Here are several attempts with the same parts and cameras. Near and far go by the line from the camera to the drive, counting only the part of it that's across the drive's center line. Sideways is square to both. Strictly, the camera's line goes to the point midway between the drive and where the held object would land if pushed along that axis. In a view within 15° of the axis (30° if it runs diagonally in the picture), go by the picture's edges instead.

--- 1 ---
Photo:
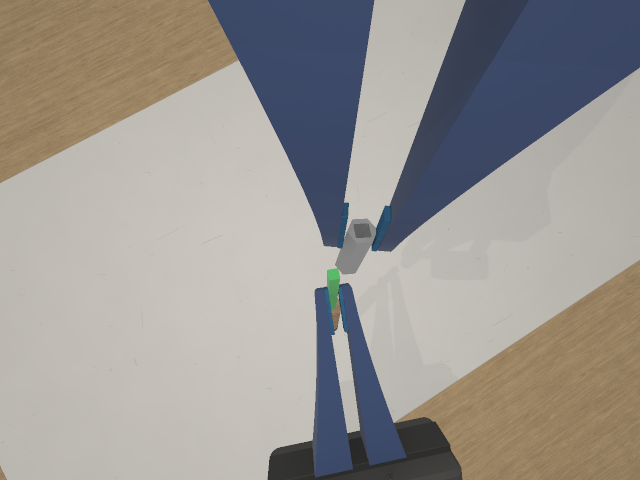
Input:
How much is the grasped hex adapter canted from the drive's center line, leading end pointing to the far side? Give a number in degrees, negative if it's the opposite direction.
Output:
-2.1

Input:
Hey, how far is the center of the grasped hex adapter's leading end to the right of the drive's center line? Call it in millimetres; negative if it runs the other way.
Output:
6.5

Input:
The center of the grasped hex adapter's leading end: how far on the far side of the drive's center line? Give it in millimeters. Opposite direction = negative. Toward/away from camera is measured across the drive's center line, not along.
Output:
2.2
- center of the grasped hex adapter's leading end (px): (347, 264)
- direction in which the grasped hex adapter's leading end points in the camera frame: [-0.10, 0.47, 0.88]

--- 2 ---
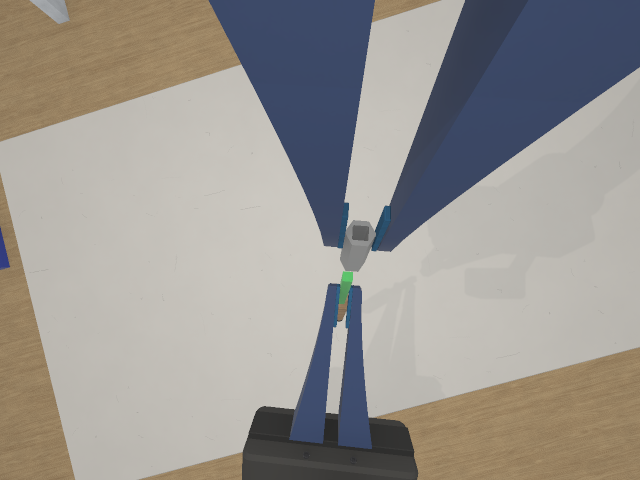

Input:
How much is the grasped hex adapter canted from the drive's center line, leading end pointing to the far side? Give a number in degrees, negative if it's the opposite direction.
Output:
0.0

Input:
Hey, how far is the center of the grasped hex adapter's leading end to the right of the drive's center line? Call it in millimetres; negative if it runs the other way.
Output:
0.0

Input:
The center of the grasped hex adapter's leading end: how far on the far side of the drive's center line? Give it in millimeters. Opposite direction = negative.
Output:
0.0
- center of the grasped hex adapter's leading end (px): (352, 261)
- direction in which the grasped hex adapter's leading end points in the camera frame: [0.00, 0.40, 0.92]

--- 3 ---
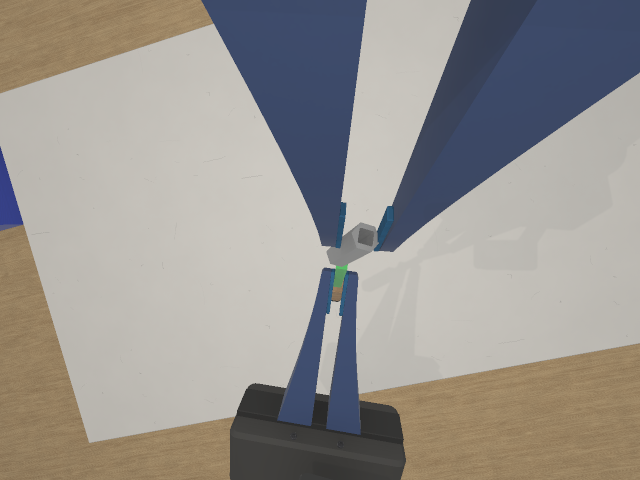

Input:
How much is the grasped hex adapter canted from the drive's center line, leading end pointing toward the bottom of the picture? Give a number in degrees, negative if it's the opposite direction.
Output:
-1.4

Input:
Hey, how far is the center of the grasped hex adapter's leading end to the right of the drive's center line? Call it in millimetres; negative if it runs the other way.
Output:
-2.8

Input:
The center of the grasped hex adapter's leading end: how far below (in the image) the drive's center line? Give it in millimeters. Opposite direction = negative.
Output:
-2.2
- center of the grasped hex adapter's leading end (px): (337, 255)
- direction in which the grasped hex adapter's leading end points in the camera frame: [-0.28, 0.26, 0.92]

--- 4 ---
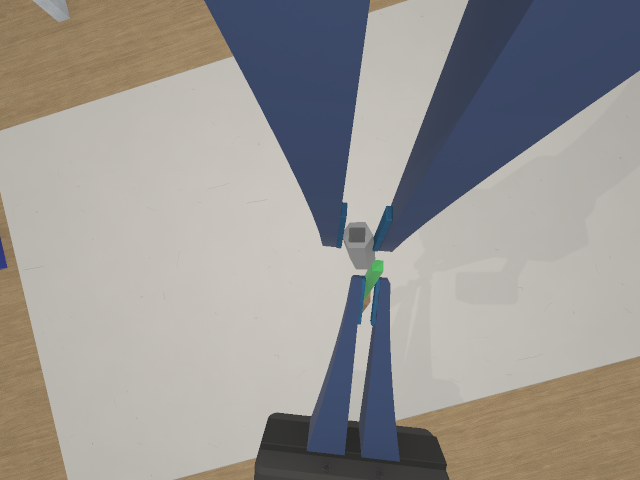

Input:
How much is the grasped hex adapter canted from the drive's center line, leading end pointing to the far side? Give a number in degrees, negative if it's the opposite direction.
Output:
8.1

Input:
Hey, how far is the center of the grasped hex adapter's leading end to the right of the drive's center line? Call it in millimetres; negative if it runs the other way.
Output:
-8.6
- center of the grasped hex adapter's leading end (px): (362, 259)
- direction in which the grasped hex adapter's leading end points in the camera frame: [0.20, 0.35, 0.92]

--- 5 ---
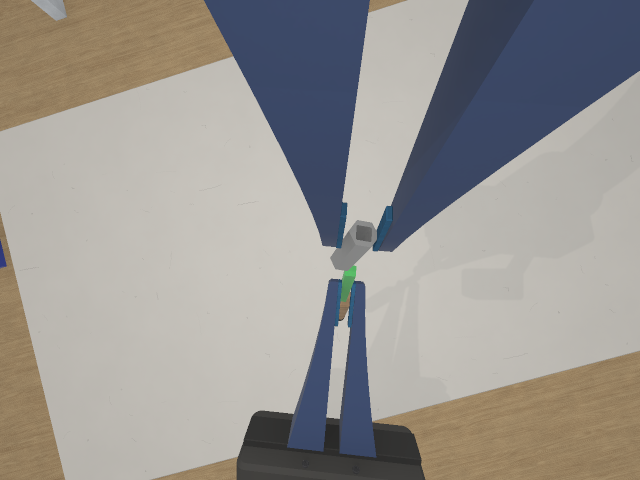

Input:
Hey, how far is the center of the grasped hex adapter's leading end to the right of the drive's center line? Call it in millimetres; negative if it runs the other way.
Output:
-5.8

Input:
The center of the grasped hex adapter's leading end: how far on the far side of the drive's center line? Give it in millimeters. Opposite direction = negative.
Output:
0.2
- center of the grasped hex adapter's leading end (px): (342, 259)
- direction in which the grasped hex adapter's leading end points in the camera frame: [-0.19, 0.38, 0.91]

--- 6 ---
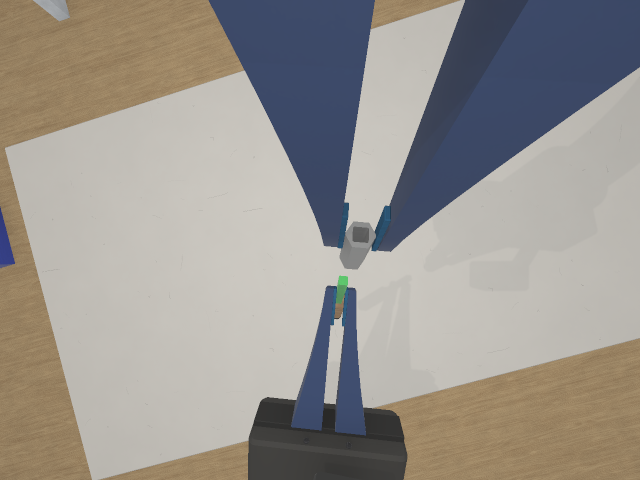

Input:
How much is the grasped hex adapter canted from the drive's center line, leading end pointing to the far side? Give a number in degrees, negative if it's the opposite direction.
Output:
2.0

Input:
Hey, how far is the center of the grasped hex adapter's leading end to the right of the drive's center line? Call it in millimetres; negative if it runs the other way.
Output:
1.2

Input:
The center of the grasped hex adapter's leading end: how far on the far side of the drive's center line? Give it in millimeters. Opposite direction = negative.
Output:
-0.6
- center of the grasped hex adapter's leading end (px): (351, 258)
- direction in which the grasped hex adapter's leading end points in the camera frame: [0.00, 0.35, 0.94]

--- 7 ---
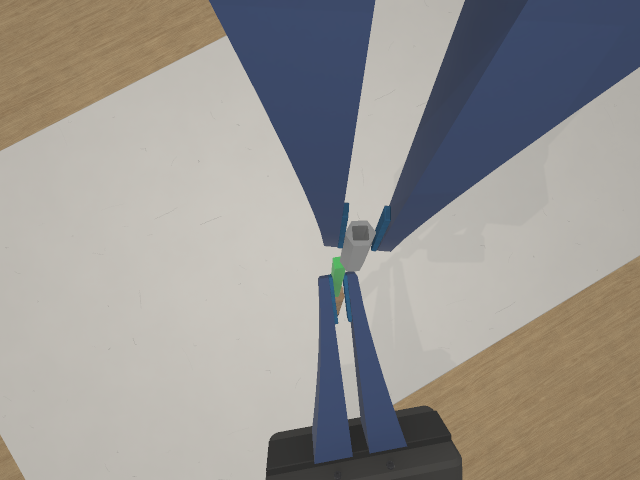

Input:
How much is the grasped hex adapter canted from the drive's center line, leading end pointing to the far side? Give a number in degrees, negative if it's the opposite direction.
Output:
0.0

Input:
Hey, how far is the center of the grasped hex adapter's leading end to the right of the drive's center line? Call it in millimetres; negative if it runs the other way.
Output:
6.3

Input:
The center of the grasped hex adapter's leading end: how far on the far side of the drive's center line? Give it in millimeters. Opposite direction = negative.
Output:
2.3
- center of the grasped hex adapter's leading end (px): (352, 261)
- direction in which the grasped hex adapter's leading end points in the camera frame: [0.00, 0.40, 0.92]

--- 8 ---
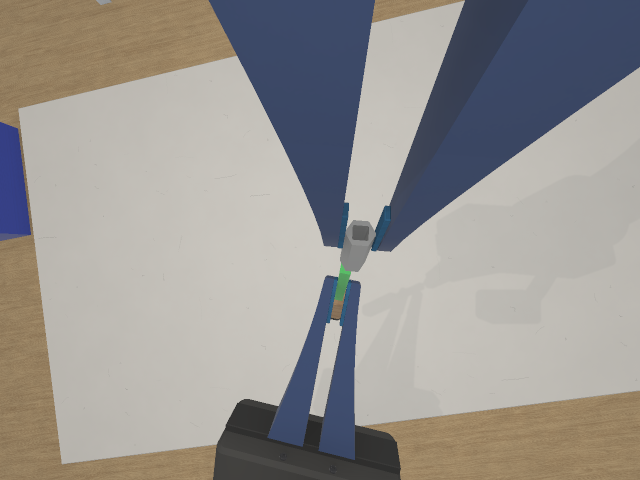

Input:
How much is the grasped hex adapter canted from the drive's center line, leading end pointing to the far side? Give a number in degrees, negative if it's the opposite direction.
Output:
0.0

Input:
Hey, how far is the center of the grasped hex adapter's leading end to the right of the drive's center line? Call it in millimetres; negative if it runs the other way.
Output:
2.2

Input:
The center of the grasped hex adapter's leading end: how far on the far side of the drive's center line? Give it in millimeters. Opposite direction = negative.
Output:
0.9
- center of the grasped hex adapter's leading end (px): (352, 261)
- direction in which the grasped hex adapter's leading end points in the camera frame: [0.00, 0.40, 0.92]
